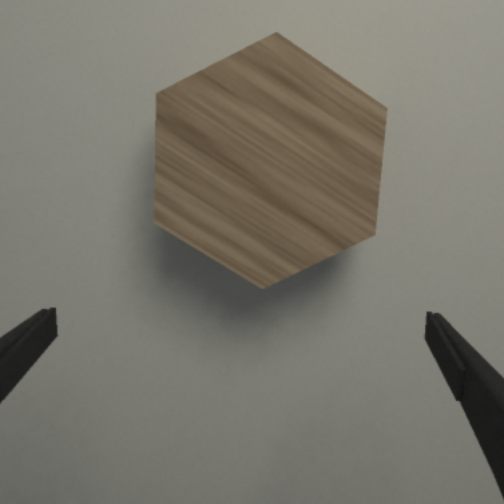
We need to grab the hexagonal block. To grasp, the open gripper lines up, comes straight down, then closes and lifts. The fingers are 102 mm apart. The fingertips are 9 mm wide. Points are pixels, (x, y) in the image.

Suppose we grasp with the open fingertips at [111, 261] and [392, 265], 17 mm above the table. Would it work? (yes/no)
no
